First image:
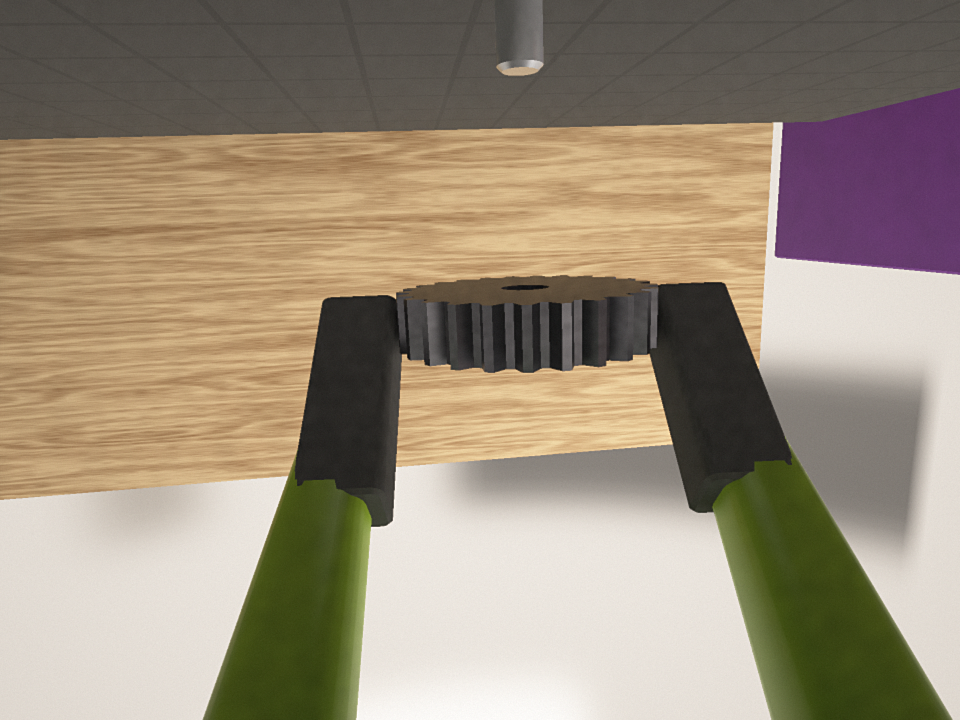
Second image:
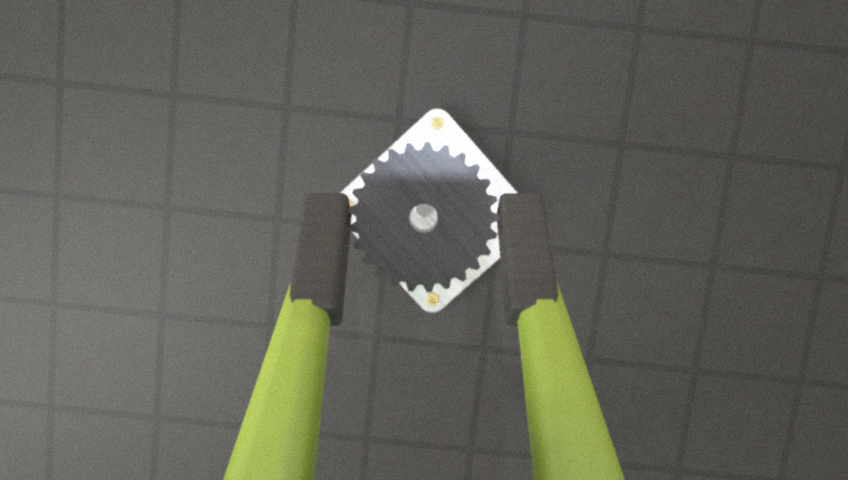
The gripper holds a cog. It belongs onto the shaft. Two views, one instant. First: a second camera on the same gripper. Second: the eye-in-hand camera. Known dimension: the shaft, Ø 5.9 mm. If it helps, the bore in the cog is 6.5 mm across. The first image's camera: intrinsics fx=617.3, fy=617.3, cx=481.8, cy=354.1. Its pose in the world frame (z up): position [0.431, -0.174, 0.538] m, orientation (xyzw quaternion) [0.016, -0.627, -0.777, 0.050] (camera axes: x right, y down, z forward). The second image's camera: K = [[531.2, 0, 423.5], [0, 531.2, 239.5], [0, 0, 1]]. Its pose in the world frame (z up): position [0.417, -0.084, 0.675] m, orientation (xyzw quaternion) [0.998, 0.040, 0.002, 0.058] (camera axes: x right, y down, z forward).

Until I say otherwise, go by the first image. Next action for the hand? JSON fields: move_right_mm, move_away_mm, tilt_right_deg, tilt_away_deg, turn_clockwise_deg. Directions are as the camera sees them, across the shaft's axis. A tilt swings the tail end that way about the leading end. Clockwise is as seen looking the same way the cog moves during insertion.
{"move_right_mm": 0.0, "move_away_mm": 0.0, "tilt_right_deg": 0, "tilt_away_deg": 0, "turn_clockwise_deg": 0}
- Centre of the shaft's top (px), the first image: x=520, y=71
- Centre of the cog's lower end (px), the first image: x=525, y=287
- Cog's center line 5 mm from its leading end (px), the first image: x=525, y=324
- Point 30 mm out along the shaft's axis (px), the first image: x=525, y=309
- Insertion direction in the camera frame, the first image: [-0.04, -0.98, -0.21]
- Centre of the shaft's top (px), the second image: x=423, y=209
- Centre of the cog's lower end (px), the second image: x=423, y=215
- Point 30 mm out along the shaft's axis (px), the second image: x=423, y=216
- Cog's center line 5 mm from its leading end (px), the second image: x=423, y=217
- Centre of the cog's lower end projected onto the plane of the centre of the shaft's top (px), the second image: x=423, y=209
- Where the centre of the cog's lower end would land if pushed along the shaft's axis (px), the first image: x=520, y=71
